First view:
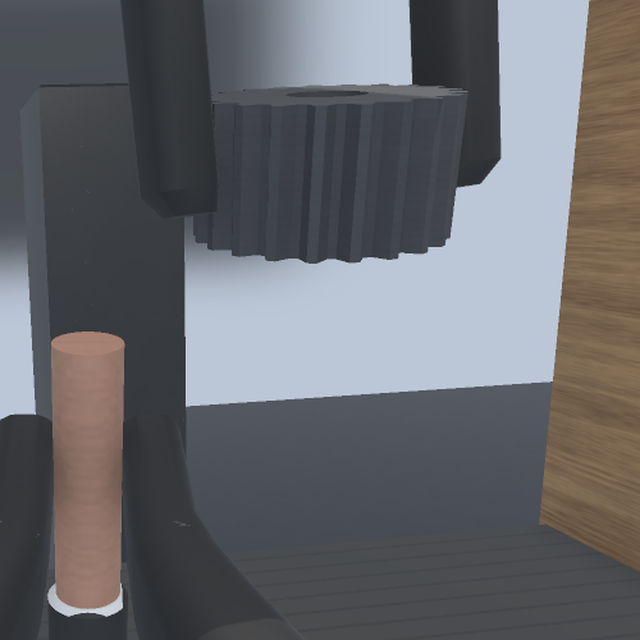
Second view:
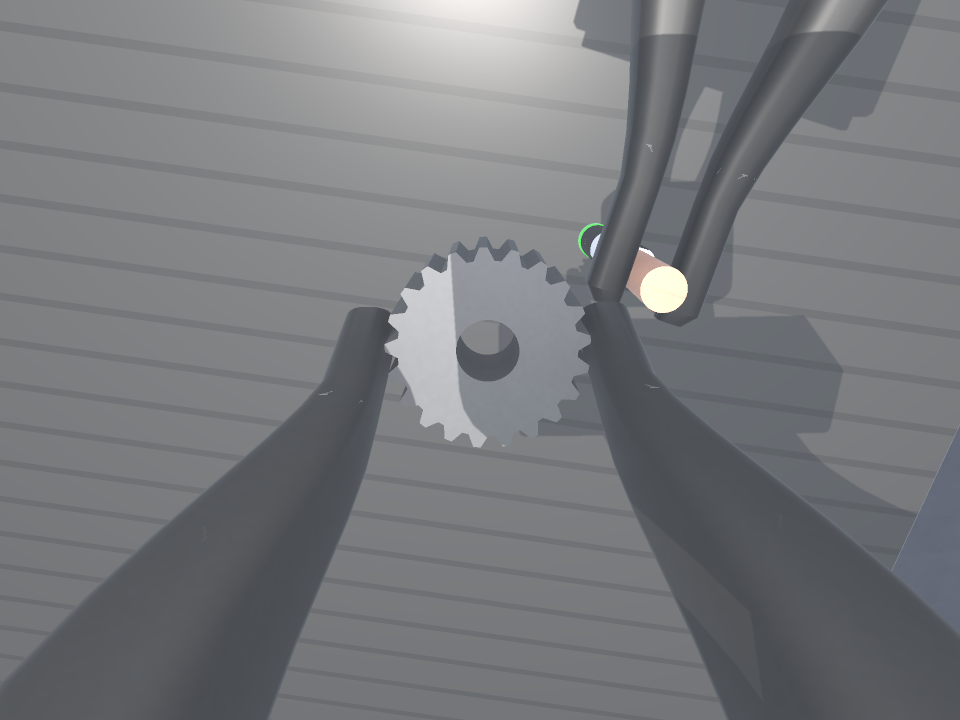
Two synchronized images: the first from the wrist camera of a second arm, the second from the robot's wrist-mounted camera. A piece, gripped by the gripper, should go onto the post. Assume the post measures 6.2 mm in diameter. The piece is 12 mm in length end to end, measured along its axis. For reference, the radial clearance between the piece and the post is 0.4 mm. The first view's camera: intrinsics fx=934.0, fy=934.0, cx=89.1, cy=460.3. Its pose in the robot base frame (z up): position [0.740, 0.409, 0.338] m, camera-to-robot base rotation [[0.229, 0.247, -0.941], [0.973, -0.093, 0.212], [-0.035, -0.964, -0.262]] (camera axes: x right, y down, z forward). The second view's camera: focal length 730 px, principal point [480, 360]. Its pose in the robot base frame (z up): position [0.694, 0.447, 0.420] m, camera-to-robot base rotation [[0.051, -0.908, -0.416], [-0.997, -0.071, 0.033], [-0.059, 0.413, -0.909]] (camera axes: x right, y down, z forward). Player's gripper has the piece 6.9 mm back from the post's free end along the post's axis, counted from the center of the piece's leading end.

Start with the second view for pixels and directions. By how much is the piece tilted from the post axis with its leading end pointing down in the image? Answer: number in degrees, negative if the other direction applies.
-1
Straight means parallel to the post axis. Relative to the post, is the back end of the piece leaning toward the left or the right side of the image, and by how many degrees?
Toward the right side, 2 degrees
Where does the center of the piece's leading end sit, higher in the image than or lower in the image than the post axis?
lower
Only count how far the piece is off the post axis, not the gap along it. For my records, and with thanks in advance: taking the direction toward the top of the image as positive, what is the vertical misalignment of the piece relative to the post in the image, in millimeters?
-3.9 mm
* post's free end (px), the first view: [87, 342]
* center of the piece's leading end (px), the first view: [317, 234]
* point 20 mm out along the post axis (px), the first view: [87, 88]
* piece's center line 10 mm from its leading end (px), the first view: [325, 118]
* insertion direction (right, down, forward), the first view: [0.00, 0.90, 0.43]
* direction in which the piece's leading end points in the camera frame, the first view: [0.04, 0.90, 0.42]
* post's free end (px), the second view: [663, 289]
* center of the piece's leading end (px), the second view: [487, 327]
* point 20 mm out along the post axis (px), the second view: [702, 317]
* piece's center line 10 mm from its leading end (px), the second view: [487, 346]
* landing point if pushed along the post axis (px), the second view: [488, 317]
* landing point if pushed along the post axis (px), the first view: [310, 307]
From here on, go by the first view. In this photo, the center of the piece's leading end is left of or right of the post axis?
right
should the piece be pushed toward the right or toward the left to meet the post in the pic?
toward the left
